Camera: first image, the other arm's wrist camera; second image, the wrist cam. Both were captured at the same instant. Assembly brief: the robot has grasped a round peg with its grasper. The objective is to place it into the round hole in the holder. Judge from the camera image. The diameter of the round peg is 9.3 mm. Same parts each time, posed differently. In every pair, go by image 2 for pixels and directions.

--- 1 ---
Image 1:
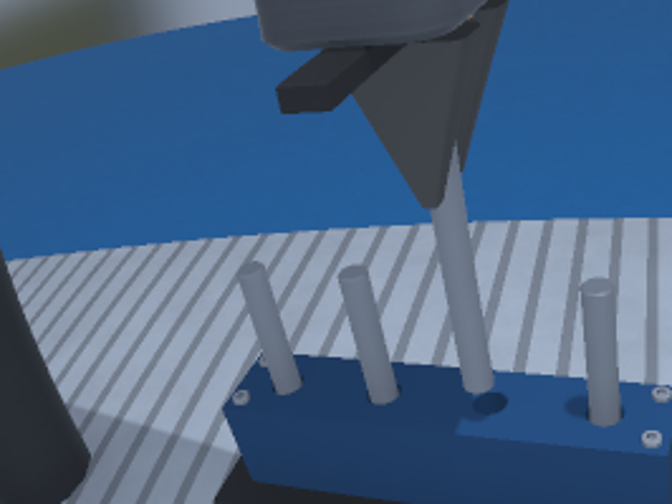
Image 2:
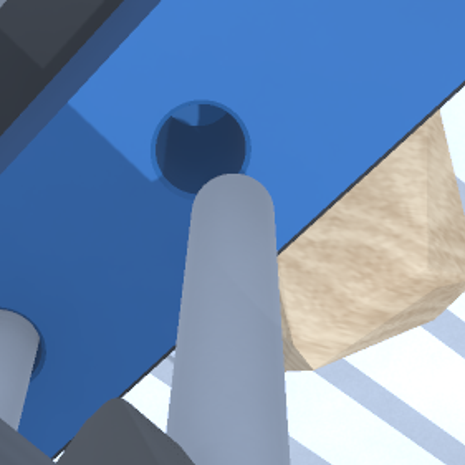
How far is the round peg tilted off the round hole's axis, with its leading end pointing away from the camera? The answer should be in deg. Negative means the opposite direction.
+1
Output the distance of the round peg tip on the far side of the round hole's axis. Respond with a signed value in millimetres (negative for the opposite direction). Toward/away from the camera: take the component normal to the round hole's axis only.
+4.1
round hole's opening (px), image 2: [200, 151]

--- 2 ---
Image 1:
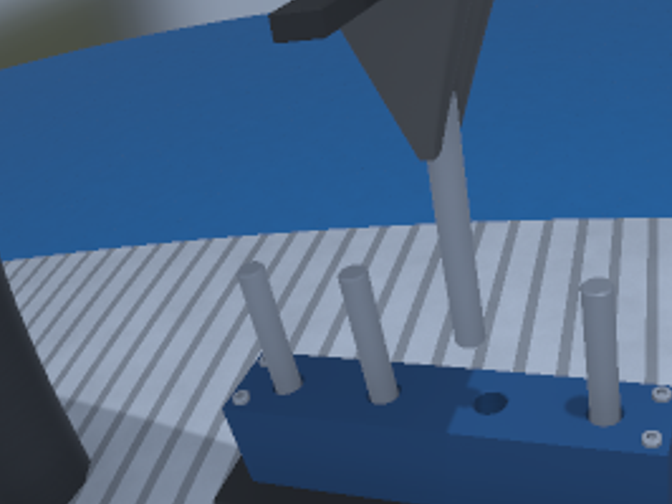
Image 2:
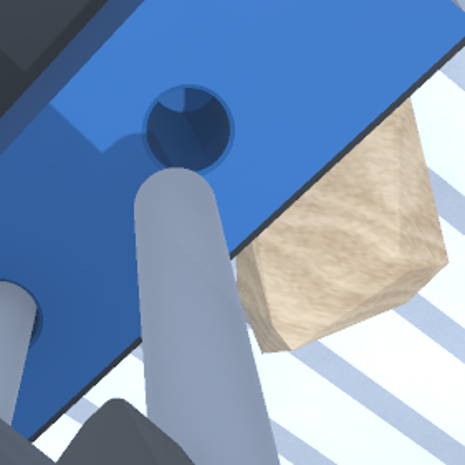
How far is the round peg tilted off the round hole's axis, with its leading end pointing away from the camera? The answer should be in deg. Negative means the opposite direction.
0
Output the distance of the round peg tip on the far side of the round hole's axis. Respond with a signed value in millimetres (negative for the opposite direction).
+1.8
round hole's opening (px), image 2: [188, 132]
